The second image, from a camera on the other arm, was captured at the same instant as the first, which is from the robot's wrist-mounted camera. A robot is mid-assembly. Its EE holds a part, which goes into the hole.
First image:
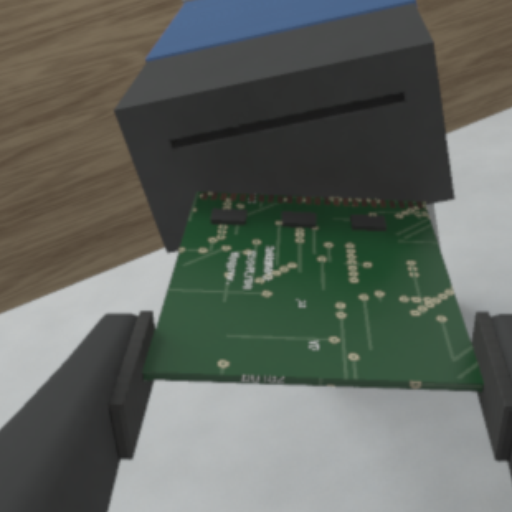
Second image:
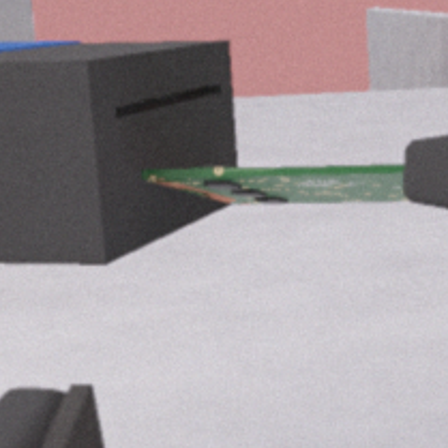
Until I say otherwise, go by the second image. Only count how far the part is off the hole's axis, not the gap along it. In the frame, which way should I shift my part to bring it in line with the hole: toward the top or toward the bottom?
top
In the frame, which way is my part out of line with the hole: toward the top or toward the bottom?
bottom
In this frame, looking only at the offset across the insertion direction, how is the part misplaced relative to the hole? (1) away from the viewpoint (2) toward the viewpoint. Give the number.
1
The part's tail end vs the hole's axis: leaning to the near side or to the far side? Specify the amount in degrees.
1 deg to the far side
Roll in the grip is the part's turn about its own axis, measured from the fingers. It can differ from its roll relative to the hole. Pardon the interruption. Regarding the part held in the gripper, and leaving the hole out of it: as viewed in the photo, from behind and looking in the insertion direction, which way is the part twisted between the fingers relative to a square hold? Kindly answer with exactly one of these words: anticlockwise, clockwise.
clockwise
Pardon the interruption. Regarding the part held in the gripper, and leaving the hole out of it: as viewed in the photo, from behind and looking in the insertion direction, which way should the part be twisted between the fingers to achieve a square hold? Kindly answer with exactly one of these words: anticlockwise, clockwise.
anticlockwise
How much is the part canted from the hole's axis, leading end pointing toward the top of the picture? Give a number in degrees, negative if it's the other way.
-1
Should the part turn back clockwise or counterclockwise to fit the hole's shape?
counterclockwise
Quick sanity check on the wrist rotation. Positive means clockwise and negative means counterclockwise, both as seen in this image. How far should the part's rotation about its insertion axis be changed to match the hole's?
-15°
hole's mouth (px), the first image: (285, 121)
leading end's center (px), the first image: (311, 199)
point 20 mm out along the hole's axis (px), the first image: (281, 161)
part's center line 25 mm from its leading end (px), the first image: (312, 257)
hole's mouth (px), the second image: (173, 100)
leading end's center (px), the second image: (192, 189)
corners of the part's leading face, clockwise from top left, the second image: (141, 170), (234, 197), (234, 204), (141, 179)
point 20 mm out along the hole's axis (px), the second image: (271, 98)
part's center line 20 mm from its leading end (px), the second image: (289, 187)
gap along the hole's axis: 1.9 mm
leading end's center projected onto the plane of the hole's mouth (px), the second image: (183, 189)
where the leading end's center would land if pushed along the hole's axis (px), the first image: (311, 195)
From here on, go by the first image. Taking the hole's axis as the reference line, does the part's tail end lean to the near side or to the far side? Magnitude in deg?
1 deg to the near side
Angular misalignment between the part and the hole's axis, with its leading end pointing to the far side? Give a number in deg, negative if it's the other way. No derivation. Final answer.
1
